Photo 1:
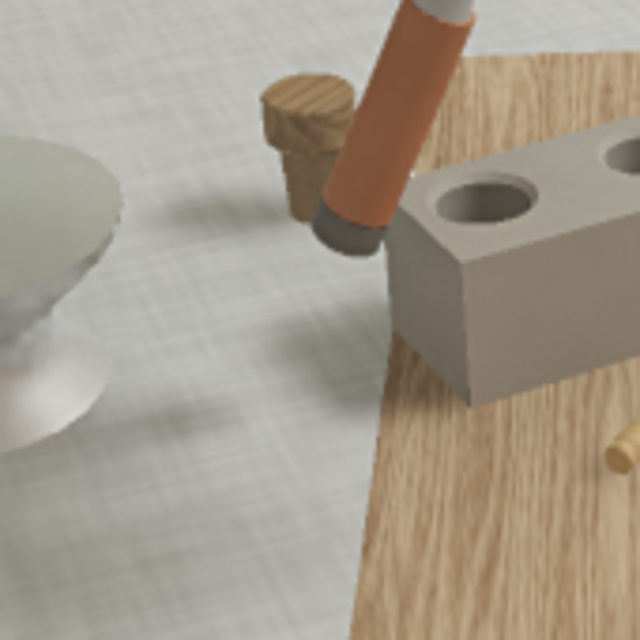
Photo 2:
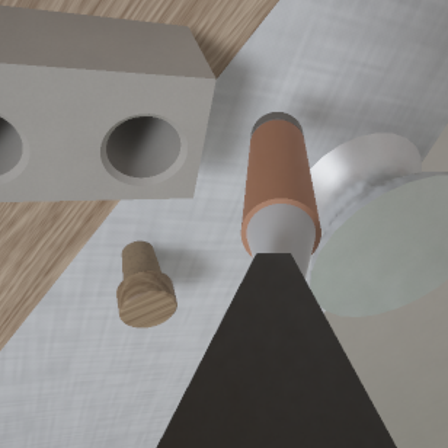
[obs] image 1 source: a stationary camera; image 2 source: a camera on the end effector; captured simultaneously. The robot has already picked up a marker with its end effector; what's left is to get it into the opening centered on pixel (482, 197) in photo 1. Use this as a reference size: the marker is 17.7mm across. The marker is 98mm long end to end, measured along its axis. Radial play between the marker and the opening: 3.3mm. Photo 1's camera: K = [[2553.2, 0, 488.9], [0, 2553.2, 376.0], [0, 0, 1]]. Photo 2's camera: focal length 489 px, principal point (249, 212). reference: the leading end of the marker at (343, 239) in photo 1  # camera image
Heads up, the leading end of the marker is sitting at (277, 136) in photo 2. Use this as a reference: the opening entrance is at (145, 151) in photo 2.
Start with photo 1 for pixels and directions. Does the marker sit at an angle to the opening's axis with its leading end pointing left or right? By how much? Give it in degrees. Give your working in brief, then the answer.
Leading end at (343, 239)
50 mm back along its center line: (416, 62)
If it were straight, that would be at (325, 49)
The difference has a component of 89.6 px right
At about 4.33 px/mm, that's 89.6 / 4.33 = 20.7 mm
Its tail end leans asin(20.7 / 50) = 24° that way, so its leading end points left
Answer: Left, 24°

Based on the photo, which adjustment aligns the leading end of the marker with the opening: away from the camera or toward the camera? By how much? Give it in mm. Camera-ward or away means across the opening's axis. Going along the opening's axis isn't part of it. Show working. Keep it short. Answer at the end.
Photo 1: leading end at (343, 239), opening at (482, 197)
Photo 2: leading end at (277, 136), opening at (145, 151)
Let g be the gap along the axis, d the offset away from photo 1's camera, and s the offset to the right in photo 1
s ≈ -34.8 mm
In photo 1 it looks -8.0 mm out along the axis: 0.89 g + 0.46 d + 0.01 s = -8.0
In photo 2 it looks 43.8 mm across the axis (right is positive): -0.64 d - 0.77 s = 43.8
Solving: g = 5.1 mm, d = -26.6 mm
Answer: Away, 26.6 mm

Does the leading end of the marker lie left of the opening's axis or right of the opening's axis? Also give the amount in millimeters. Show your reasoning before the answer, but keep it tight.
Leading end at (343, 239), opening at (482, 197)
Gap along the axis ≈ 5.5 mm
Pushed straight in, it lands at (345, 259)
Its miss has a component of 141.1 px left
Scale that way ≈ 4.06 px/mm
Offset = 141.1 / 4.06 = 34.8 mm
Answer: Left, 34.8 mm
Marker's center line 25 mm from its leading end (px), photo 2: (278, 164)
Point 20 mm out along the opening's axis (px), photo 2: (155, 189)
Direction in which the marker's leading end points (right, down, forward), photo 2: [0.04, -0.47, 0.88]
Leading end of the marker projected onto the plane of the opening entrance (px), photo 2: (271, 127)
